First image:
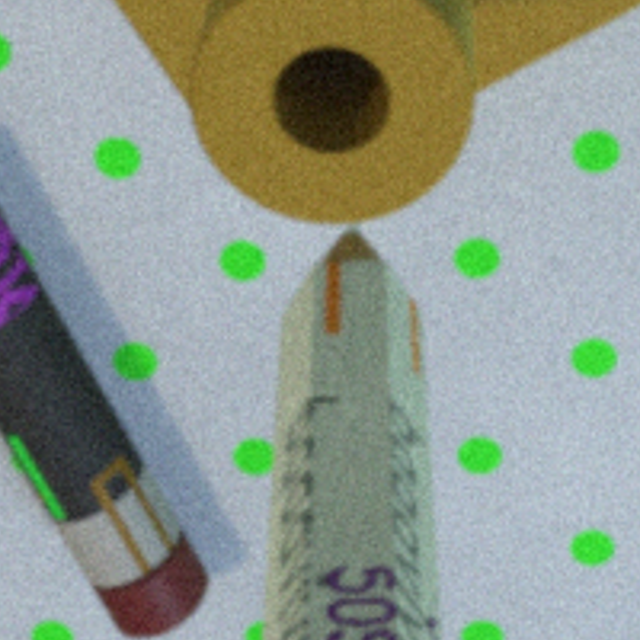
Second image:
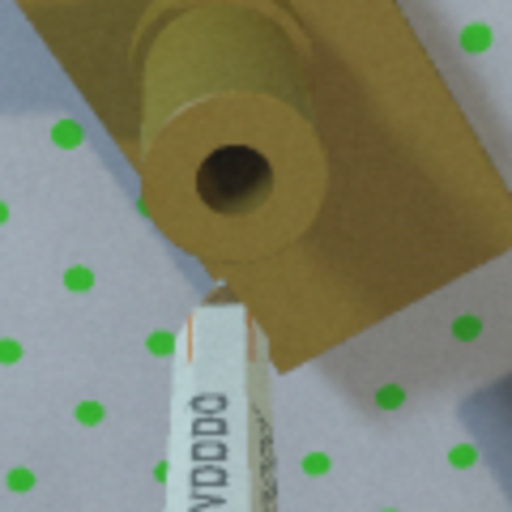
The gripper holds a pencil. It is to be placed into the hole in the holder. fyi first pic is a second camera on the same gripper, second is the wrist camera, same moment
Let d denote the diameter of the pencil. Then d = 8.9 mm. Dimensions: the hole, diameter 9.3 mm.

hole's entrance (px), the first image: (331, 100)
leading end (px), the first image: (352, 231)
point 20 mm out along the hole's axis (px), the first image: (317, 226)
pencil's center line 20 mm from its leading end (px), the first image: (352, 395)
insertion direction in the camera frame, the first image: [0.04, -0.38, 0.93]
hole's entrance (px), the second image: (235, 180)
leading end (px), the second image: (221, 283)
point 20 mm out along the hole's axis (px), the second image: (244, 259)
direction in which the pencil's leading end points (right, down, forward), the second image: [0.00, -0.37, 0.93]
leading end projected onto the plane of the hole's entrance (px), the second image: (213, 190)
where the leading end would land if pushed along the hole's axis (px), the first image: (363, 87)
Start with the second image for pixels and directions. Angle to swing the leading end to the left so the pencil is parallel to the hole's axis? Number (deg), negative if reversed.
2
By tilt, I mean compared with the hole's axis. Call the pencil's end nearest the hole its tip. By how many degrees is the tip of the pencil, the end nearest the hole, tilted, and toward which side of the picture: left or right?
2° to the right
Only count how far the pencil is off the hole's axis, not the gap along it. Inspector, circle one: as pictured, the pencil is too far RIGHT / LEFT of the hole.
Left
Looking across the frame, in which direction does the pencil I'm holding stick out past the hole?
To the left.
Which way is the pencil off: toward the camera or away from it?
Away from the camera, 1.0 mm.
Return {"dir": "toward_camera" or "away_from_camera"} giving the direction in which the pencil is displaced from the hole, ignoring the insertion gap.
{"dir": "away_from_camera"}
